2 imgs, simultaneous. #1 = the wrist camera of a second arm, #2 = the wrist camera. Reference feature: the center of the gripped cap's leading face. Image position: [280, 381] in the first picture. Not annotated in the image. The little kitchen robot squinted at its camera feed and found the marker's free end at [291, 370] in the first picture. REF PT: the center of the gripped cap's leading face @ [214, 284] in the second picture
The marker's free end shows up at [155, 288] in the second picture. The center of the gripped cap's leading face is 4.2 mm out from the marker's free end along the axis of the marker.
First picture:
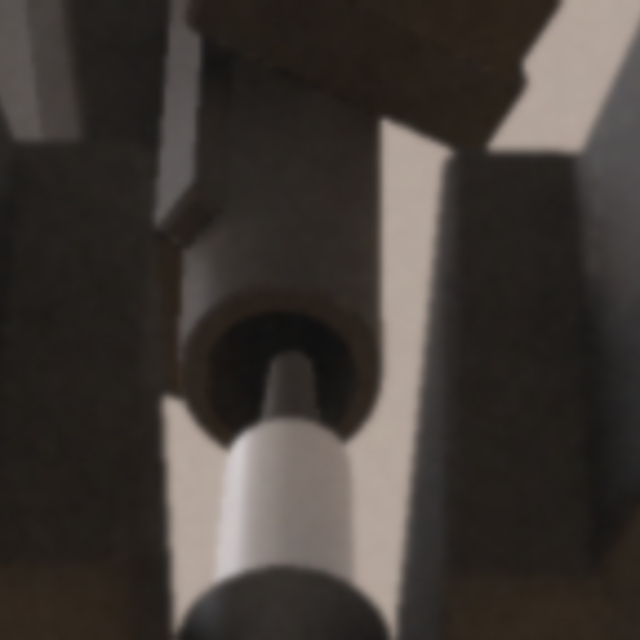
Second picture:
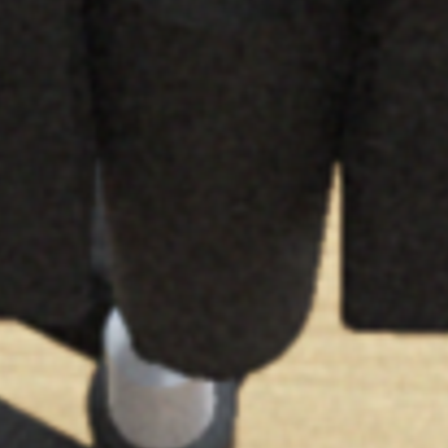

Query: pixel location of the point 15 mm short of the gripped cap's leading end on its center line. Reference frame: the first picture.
[284, 224]

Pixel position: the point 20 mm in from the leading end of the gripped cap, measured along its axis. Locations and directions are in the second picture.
[219, 132]

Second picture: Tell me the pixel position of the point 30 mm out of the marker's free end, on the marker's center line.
[141, 48]

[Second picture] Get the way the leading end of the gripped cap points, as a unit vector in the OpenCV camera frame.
[0.00, 0.15, 0.99]

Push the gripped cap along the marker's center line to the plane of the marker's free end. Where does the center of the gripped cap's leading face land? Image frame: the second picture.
[214, 310]

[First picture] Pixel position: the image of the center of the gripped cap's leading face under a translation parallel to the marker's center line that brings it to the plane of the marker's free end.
[279, 428]

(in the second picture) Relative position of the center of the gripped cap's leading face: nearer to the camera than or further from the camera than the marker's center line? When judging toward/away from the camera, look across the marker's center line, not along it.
nearer

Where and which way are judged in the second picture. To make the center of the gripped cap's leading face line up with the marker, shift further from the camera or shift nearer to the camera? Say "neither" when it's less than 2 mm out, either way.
neither
